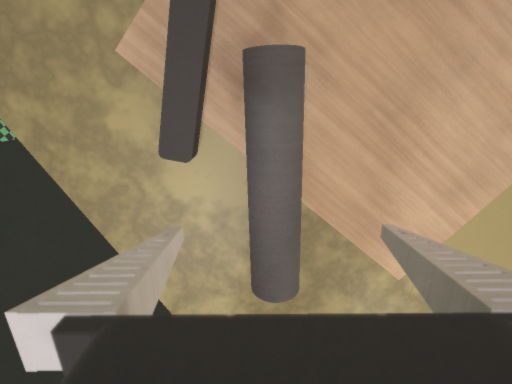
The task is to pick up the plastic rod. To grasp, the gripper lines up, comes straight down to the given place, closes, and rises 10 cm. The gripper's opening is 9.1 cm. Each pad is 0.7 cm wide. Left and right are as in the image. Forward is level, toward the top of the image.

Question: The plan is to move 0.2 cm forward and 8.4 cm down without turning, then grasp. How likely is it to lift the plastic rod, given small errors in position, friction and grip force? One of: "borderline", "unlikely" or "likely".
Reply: borderline
